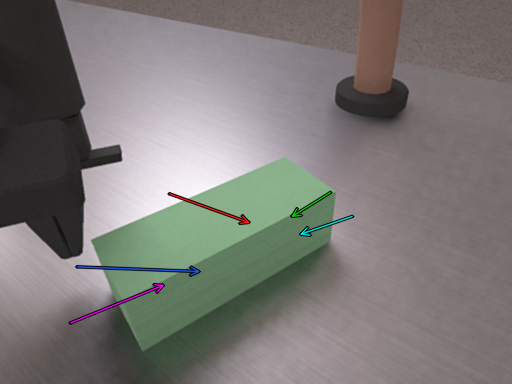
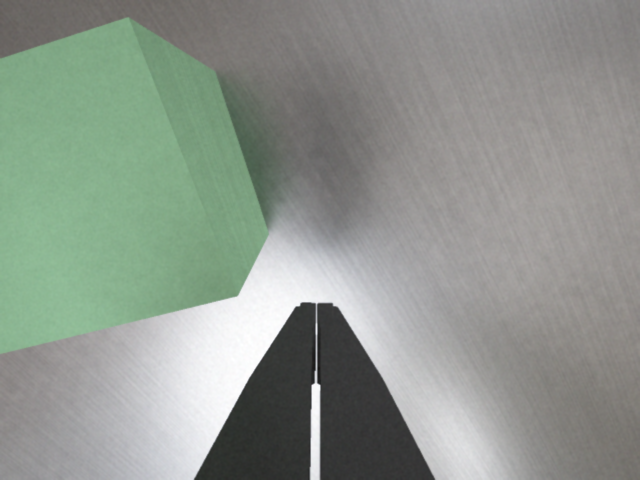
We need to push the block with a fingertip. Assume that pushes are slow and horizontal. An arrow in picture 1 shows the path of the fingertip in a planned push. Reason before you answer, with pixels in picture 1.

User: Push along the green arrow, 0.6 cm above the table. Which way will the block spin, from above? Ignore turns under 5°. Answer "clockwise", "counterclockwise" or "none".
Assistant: Center of mass: (223, 240)
Path: (330, 192) to (292, 216)
Looking along the push, its line passes 0.1 cm right of the center of mass.
That leaves almost no lever to turn it.
Answer: none
